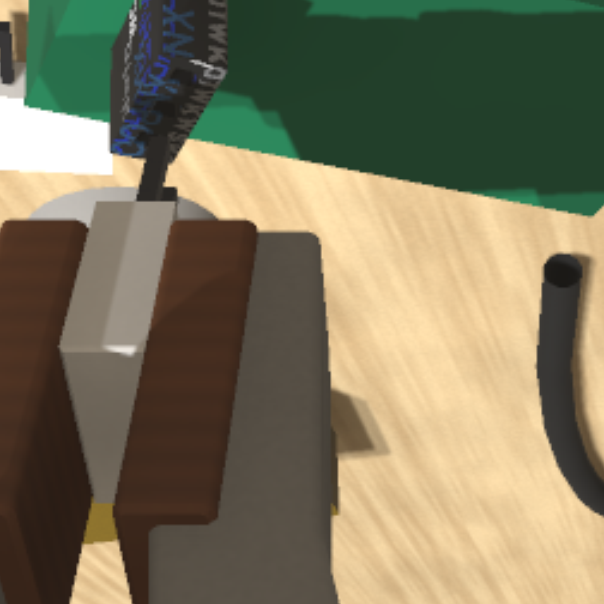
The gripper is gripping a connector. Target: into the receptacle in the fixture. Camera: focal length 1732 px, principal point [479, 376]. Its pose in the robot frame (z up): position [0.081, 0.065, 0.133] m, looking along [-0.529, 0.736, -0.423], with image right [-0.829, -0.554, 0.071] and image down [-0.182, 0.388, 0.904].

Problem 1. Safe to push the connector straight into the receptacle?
No. Swing the connector's tail end 7° right and 20° farther from the camera, pivoting on its tip. Roll it 26° clockwise, as seen from its tail end. Shift the connector 0.7 mm farther from the camera. Then push it straight in.

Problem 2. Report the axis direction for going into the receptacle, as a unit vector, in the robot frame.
[0.00, 0.00, -1.00]

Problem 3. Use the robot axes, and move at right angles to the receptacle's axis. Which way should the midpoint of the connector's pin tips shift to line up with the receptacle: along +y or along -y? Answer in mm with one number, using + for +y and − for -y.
0.7

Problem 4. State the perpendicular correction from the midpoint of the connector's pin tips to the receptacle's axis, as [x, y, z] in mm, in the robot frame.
[-0.1, 0.7, 0.0]

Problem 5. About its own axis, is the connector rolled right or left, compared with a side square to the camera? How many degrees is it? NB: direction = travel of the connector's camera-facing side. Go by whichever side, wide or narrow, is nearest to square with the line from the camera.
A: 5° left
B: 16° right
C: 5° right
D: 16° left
D

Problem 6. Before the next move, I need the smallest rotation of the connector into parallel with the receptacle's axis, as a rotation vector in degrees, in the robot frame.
[-15, -15, 0]
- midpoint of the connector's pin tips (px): [168, 193]
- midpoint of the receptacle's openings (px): [166, 112]
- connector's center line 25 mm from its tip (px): [124, 402]
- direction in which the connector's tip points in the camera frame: [0.00, -0.69, 0.72]
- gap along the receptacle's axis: 8.6 mm
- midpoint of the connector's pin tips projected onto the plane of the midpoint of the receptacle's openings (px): [168, 107]
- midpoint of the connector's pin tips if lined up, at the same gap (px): [166, 197]
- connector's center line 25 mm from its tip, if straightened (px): [167, 468]
